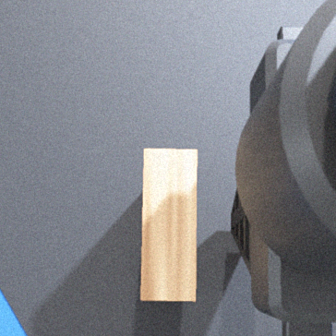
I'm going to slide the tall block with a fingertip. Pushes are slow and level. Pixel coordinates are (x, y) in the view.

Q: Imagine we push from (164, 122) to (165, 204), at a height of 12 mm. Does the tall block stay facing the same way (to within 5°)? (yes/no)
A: yes
